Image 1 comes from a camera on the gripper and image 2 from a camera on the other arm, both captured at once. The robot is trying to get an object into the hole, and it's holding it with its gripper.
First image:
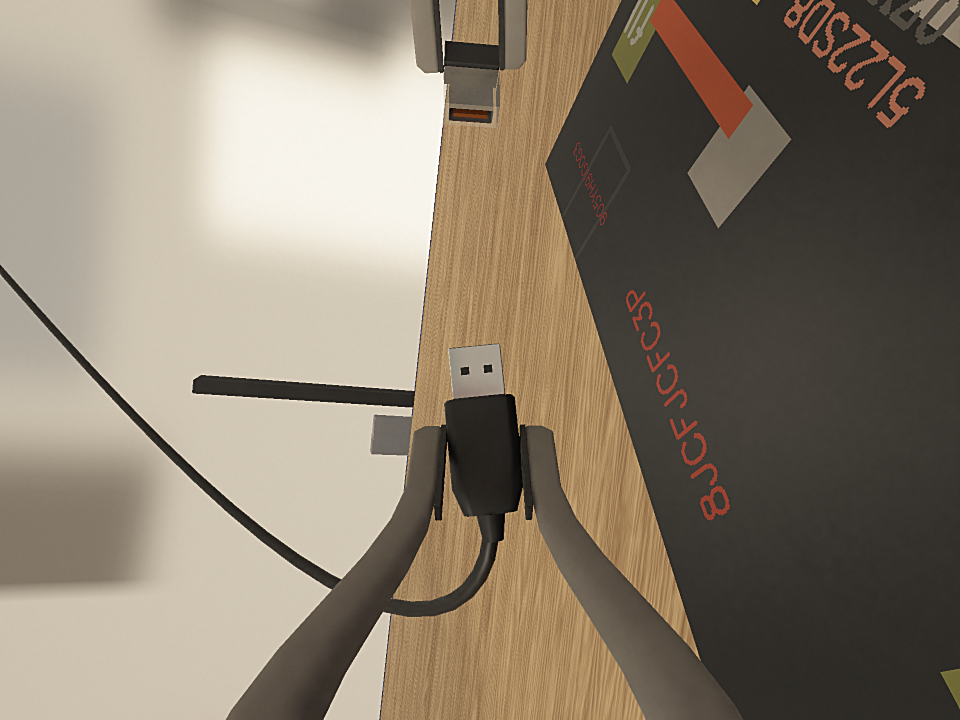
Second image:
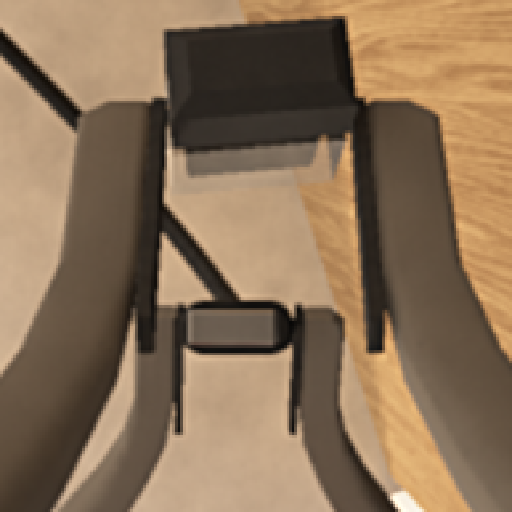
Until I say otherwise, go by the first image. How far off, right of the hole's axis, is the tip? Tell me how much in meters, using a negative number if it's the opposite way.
0.0009
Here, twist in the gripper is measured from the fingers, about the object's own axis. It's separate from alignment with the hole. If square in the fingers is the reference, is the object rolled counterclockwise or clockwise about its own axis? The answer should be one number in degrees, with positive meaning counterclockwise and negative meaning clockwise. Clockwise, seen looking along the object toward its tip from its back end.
-1
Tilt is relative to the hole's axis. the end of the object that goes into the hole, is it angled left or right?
left
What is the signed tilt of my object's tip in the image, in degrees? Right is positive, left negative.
-6°
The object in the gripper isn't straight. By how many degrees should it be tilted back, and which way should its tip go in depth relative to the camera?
10°, tip away from the camera
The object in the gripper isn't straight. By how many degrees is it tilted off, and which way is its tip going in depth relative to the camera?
10°, tip toward the camera
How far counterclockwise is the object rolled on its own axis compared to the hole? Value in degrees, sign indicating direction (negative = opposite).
6
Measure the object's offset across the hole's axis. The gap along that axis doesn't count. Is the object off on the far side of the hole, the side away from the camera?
No
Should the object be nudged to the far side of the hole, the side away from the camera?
Yes
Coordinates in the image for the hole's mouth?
(470, 115)
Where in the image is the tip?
(474, 347)
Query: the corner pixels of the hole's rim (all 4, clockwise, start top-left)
(449, 107), (493, 111), (491, 123), (448, 120)
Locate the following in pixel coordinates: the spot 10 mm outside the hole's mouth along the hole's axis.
(470, 145)
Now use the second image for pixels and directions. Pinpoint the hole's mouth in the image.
(247, 148)
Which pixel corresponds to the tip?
(231, 327)
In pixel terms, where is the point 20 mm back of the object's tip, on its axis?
(239, 327)
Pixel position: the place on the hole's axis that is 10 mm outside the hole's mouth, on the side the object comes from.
(243, 177)
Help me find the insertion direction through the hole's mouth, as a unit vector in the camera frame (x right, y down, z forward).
[0.03, -0.46, -0.89]
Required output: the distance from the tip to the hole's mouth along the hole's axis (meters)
0.0706
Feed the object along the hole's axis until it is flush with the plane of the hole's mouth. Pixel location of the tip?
(258, 184)
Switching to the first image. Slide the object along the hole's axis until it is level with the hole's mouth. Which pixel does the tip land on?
(474, 106)
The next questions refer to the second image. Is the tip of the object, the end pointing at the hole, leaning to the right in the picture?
No
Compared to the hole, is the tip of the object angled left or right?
Left.
